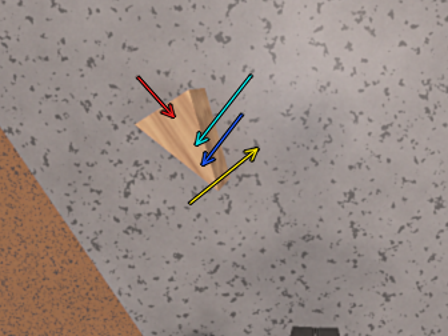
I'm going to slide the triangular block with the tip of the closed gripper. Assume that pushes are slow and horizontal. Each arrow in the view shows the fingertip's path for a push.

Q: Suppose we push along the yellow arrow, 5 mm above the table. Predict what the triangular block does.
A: It slides, and turns counterclockwise by about 50° (seen from above).
